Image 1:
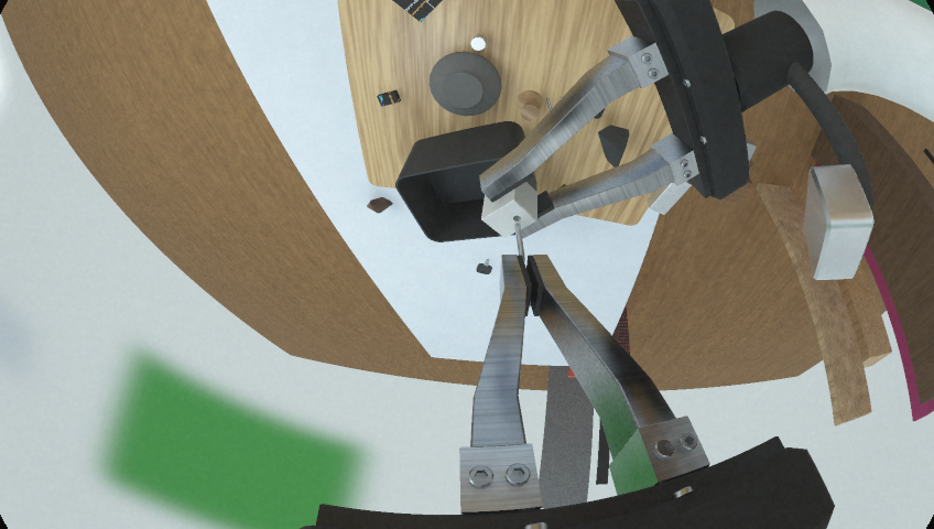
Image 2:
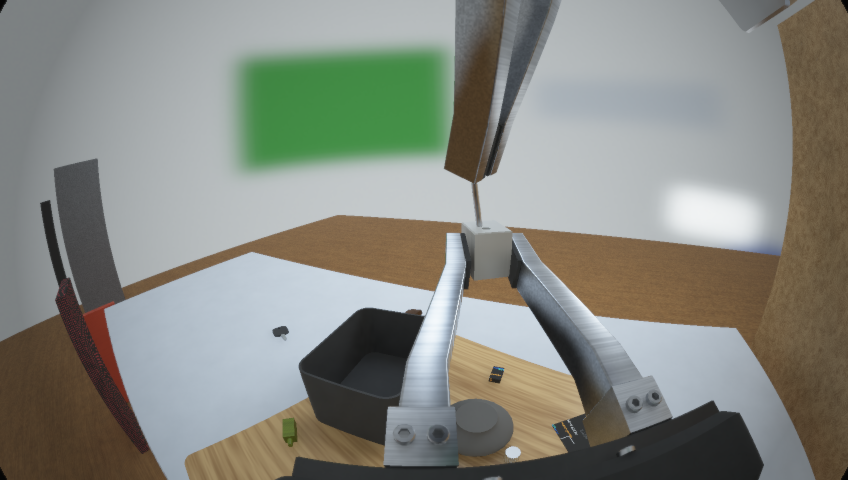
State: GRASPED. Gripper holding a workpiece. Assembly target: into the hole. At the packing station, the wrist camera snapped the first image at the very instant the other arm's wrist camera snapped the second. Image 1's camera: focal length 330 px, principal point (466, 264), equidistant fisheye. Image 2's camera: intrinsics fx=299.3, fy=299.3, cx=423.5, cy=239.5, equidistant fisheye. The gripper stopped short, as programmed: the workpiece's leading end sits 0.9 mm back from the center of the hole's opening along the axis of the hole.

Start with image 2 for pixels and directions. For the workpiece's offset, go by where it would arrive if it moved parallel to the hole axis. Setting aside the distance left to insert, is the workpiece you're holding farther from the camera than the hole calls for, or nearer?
Farther

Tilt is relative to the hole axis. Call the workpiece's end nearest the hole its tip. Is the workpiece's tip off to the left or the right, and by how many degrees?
The right, 7°

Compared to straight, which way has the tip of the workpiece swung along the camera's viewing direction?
Away from the camera

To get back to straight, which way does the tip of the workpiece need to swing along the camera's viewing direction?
Toward the camera
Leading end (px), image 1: (517, 224)
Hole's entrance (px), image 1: (517, 218)
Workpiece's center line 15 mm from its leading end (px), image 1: (520, 247)
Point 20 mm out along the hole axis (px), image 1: (515, 248)
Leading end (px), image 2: (479, 226)
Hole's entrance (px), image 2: (486, 228)
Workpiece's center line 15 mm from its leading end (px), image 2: (475, 196)
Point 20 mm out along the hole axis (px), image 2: (486, 186)
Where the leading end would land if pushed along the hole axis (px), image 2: (479, 227)
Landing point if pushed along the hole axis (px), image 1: (517, 223)

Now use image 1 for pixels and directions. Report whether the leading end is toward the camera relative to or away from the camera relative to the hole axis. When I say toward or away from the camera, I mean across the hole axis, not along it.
Away
